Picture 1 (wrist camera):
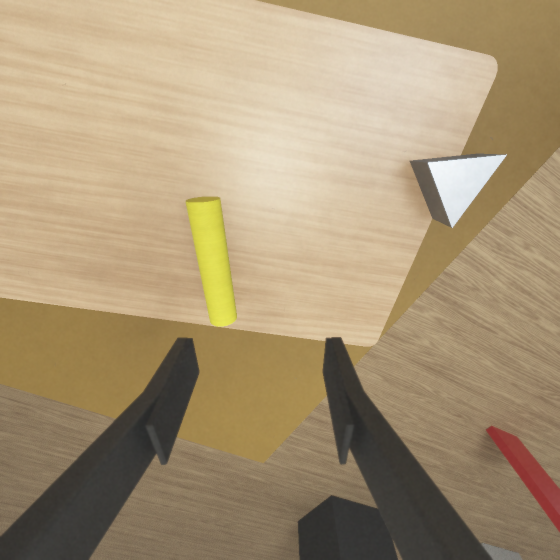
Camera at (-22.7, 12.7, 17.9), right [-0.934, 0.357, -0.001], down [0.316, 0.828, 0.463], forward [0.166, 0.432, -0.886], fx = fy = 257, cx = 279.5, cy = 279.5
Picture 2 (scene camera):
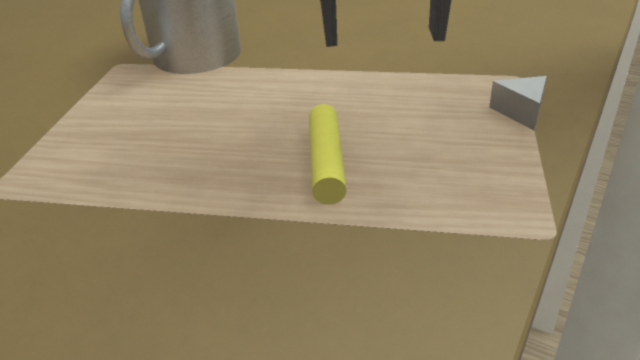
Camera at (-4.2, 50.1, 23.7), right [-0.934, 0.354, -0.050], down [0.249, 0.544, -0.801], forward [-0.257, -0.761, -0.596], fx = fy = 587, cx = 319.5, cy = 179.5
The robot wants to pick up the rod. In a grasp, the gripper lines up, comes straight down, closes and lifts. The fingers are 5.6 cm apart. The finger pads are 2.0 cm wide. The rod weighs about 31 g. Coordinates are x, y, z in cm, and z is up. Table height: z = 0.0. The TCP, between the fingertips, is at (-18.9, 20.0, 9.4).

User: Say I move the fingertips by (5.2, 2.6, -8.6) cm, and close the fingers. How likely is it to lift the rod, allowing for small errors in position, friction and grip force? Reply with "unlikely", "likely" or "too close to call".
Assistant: likely

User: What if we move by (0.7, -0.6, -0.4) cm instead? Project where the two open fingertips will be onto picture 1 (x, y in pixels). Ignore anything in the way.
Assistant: (178, 343) and (302, 343)

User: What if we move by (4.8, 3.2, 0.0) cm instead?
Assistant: (146, 422) and (253, 422)
